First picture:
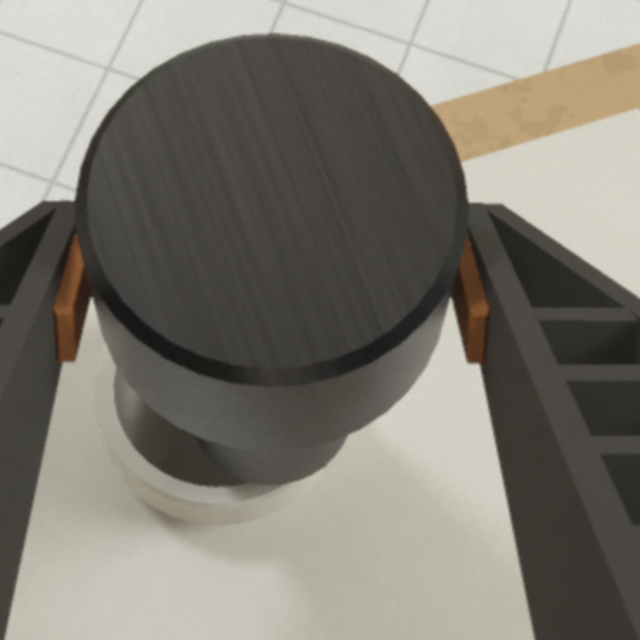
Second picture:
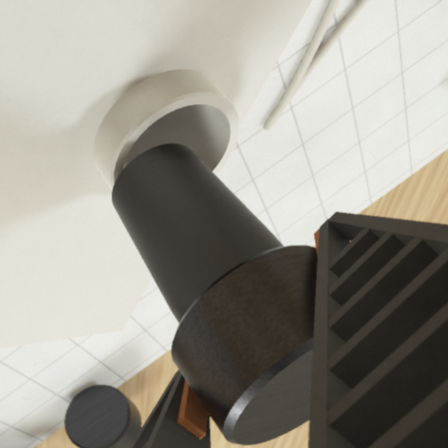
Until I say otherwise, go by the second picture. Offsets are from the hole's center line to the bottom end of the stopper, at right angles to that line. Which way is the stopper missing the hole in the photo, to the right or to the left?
It's missing it to the left.

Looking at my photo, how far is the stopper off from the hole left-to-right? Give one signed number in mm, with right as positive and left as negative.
-5.8 mm
